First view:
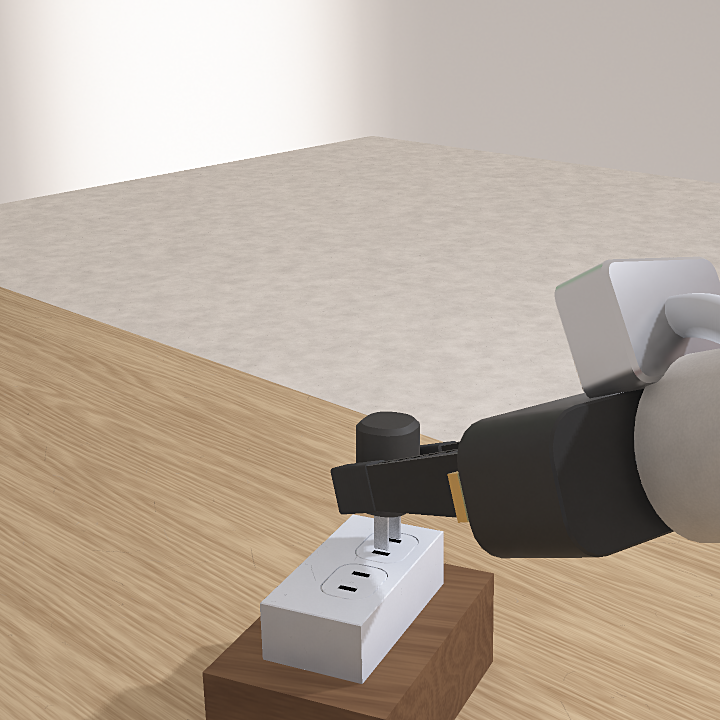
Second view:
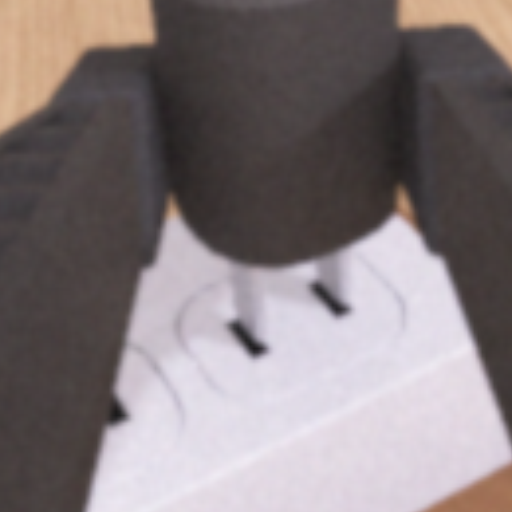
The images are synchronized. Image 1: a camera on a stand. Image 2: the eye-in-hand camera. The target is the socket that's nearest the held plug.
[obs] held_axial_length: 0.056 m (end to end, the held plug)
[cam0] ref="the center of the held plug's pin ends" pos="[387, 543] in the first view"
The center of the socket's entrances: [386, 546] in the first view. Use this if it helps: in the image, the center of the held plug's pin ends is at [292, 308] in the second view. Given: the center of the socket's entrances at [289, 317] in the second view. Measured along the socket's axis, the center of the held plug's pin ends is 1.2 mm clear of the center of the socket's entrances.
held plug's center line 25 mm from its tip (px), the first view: [387, 489]
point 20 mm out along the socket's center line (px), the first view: [386, 504]
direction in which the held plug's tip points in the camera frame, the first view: [0.00, 0.96, 0.28]
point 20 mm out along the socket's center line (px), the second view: [273, 202]
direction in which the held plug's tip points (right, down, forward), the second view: [0.11, 0.85, 0.51]
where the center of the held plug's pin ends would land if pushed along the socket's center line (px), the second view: [293, 315]
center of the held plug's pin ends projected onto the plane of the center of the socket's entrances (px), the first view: [387, 546]
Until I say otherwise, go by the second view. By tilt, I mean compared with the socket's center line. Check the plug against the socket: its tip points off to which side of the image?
Left
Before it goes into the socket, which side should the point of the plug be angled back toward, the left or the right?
It should be angled back toward the right.
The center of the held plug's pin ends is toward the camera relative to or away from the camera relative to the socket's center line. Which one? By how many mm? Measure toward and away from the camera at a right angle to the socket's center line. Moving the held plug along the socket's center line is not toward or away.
away, 0.3 mm
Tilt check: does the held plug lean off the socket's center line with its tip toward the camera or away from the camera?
toward
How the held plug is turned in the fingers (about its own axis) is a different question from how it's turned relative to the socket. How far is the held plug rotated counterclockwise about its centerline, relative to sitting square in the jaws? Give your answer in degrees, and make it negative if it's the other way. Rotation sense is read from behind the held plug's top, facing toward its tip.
28
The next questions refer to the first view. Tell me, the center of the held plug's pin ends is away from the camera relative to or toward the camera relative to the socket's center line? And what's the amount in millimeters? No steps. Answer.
away, 0.6 mm
